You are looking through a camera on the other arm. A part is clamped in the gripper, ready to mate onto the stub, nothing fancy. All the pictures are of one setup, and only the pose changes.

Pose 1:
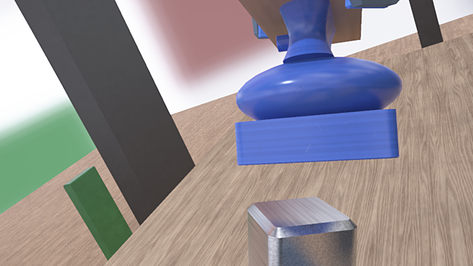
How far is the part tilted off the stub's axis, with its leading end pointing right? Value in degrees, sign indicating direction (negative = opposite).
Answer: 4

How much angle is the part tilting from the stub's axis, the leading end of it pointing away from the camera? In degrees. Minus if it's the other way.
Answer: -11

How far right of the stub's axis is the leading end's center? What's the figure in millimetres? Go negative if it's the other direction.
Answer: 5.7

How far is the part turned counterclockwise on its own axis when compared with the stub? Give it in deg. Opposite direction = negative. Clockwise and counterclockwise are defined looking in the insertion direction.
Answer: -31
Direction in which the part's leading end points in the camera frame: [0.06, 1.00, -0.02]

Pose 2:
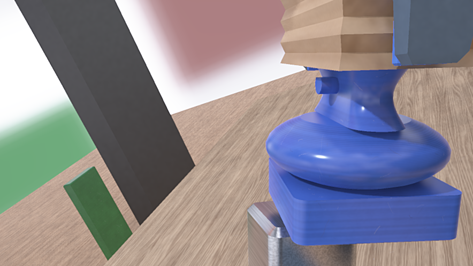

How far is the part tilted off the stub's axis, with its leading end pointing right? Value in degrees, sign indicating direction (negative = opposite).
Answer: -1

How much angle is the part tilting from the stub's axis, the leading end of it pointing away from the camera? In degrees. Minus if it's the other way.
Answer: 3

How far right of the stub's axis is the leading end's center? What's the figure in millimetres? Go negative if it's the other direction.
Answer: 13.5

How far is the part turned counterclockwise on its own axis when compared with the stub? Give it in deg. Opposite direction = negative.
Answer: -10
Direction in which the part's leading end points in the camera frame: [0.03, 0.97, 0.23]

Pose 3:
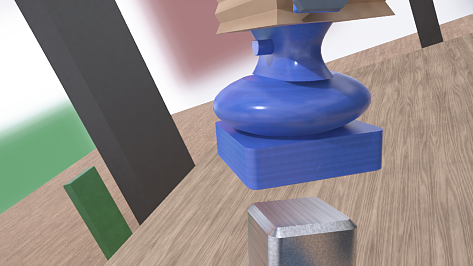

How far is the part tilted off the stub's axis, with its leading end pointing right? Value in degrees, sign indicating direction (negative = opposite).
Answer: 1

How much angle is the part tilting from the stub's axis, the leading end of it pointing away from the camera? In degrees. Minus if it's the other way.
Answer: 5

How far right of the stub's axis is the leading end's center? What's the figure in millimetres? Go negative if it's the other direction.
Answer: -2.1

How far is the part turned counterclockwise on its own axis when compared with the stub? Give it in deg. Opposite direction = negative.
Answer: 1
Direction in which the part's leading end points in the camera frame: [0.08, 0.96, 0.26]

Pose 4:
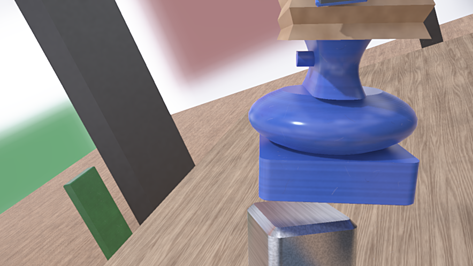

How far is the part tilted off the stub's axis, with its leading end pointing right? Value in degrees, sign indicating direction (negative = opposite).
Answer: -3

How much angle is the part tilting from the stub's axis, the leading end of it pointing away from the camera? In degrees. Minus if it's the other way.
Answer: 5

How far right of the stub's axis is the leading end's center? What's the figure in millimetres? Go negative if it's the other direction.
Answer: 7.3

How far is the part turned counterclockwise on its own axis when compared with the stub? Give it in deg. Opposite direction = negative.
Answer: -18
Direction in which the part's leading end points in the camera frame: [0.01, 0.96, 0.26]

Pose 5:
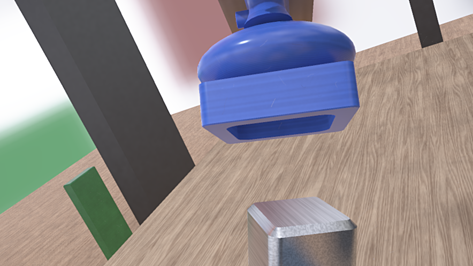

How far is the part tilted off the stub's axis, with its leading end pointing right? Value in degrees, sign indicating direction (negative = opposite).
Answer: 6

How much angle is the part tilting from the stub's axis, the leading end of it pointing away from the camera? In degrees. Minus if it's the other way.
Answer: -17

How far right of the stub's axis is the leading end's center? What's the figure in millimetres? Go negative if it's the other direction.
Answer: -4.7

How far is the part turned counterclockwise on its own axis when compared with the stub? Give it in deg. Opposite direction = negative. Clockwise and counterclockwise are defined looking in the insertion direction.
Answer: -22
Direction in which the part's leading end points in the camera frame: [0.09, 0.99, -0.14]

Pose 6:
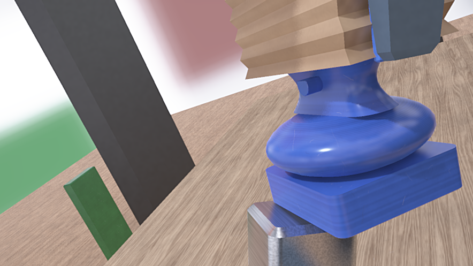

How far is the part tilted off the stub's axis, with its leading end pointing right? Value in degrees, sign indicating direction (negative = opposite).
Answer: 13

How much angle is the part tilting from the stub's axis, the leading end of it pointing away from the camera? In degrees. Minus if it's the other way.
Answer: 5

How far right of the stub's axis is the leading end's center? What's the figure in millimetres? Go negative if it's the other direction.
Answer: 16.4

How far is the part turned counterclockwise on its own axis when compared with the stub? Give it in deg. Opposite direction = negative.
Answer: 6
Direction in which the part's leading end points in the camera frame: [0.27, 0.94, 0.19]

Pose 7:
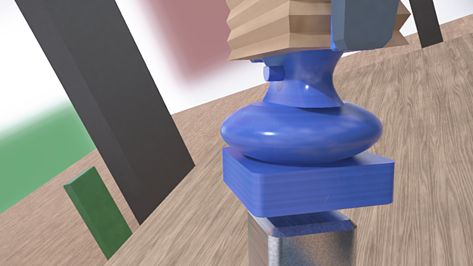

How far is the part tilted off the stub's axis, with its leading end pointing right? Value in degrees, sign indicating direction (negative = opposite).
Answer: 0

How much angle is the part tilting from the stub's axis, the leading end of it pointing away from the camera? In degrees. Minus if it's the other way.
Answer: 0

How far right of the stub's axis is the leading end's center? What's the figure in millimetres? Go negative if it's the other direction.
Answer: 0.0

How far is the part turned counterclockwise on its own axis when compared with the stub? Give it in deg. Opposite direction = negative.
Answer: 0
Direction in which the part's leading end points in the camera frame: [0.04, 0.98, 0.17]

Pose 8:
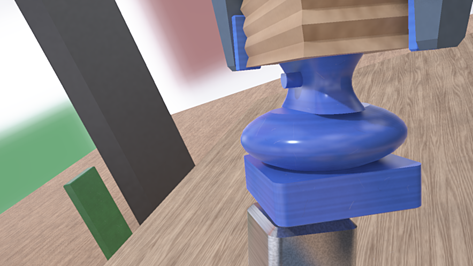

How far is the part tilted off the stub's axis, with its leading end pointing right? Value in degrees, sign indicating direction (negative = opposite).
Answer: 3

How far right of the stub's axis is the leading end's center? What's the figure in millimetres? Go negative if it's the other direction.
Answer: 6.8

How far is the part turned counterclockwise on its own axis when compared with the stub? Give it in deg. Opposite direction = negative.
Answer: -3
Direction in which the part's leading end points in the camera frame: [0.10, 0.98, 0.17]
